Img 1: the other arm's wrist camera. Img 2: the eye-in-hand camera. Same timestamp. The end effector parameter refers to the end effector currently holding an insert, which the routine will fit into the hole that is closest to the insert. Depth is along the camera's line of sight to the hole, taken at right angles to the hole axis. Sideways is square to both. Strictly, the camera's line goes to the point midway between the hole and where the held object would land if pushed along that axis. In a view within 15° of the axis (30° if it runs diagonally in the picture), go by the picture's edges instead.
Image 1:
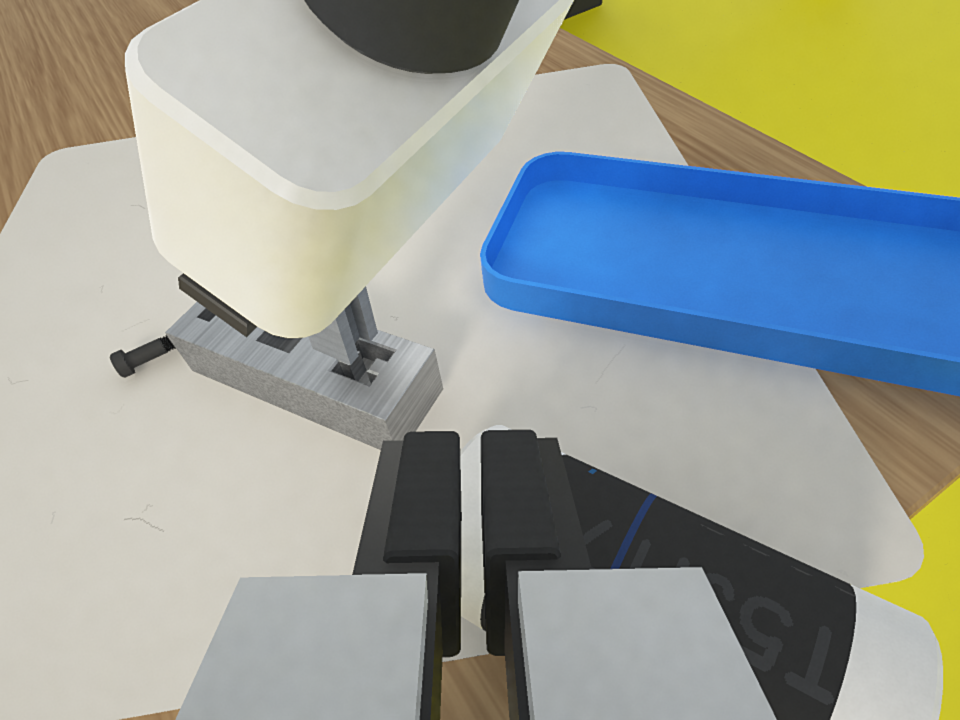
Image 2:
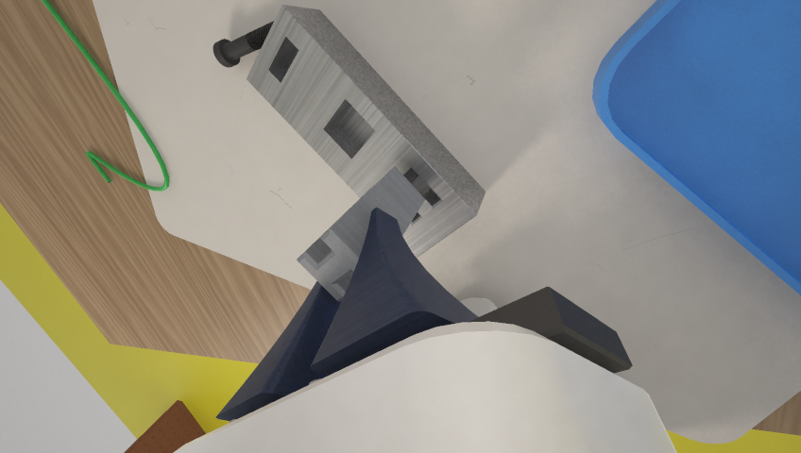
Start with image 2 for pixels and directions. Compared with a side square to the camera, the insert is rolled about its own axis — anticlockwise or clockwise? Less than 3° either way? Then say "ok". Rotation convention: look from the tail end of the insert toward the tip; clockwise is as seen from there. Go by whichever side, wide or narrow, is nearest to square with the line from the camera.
clockwise
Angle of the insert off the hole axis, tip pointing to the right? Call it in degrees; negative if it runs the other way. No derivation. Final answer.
-2
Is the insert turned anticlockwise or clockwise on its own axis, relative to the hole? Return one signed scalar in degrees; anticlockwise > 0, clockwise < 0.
-2
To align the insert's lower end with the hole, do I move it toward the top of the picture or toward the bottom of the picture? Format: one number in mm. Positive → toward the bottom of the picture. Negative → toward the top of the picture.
4
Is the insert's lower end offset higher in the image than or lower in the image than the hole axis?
higher
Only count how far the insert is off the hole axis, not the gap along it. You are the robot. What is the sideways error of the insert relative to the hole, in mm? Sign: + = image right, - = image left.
-4 mm
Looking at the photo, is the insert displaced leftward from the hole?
Yes
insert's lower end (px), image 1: (346, 342)
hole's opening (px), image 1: (362, 360)
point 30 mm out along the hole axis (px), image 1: (343, 307)
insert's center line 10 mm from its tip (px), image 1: (340, 325)
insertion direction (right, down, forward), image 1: [0.09, 0.63, 0.77]
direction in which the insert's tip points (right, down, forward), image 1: [0.05, 0.64, 0.77]
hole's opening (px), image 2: (411, 196)
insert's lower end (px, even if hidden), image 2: (396, 194)
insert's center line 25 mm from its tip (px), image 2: (373, 222)
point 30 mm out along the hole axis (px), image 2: (384, 228)
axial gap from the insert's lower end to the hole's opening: 8 mm
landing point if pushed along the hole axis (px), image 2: (402, 187)
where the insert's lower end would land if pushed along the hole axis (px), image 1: (351, 355)
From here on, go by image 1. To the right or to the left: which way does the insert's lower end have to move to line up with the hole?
right
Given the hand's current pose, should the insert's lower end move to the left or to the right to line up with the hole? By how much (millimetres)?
3 mm right
